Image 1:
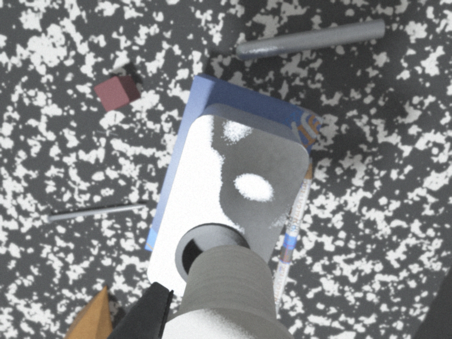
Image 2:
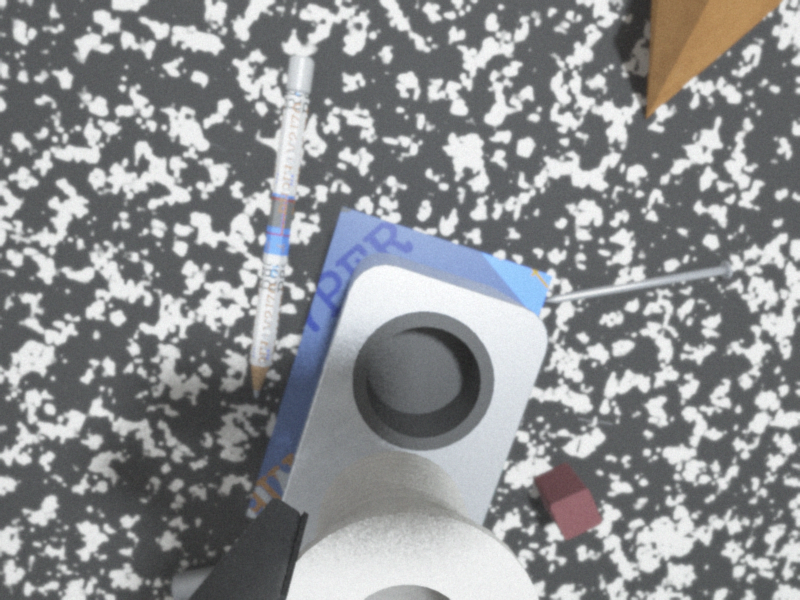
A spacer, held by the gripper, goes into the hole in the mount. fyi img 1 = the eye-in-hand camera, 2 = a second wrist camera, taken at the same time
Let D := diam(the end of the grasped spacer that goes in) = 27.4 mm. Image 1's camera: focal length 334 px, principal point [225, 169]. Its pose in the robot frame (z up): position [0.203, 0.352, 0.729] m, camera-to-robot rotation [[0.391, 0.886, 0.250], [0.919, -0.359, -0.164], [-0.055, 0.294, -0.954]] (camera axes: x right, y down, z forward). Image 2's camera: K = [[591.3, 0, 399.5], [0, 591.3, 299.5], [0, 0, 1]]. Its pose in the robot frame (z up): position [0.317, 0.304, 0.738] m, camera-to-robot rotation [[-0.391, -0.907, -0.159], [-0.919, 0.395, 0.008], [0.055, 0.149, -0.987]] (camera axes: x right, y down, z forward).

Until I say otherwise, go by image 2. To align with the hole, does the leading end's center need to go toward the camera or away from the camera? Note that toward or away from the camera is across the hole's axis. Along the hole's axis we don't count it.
toward
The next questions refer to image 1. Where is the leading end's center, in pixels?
[230, 281]
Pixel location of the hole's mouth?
[212, 260]
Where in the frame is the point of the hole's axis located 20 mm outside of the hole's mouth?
[208, 289]
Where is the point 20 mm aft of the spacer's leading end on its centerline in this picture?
[226, 329]
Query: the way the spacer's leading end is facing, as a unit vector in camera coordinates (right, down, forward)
[0.06, -0.32, 0.95]
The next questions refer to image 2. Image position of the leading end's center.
[392, 522]
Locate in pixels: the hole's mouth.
[423, 383]
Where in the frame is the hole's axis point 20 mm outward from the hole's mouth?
[433, 410]
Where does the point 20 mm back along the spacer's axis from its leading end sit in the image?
[399, 587]
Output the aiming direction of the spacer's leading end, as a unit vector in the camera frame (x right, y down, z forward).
[-0.06, -0.12, 0.99]
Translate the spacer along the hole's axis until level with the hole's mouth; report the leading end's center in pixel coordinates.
[386, 445]
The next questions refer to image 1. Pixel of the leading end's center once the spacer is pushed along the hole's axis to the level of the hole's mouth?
[233, 229]
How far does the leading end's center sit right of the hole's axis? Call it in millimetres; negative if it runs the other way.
7.4
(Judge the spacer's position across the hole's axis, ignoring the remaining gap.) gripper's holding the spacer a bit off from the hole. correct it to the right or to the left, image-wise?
to the left
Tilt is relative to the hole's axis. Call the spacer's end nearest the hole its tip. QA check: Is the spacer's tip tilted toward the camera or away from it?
The tip is tilted 2° toward the camera.
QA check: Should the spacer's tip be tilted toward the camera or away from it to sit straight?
The tip should be tilted 2° away from the camera.
